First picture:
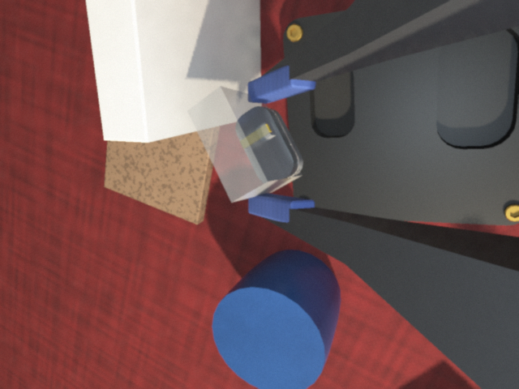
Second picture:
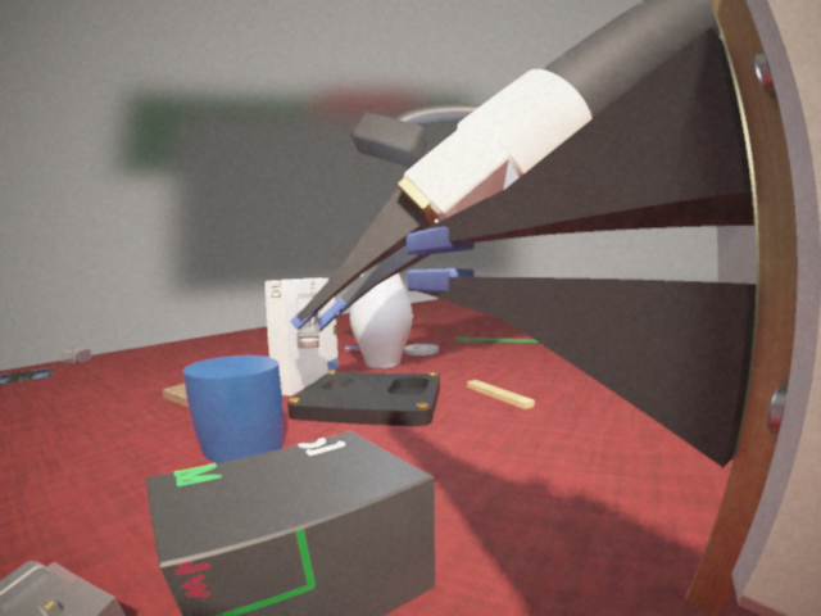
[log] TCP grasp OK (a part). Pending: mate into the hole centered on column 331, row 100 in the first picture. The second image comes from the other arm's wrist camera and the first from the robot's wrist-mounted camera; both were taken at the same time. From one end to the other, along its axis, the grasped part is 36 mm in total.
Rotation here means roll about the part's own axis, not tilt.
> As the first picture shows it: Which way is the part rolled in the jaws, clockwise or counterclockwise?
counterclockwise
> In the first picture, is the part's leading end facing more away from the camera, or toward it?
away
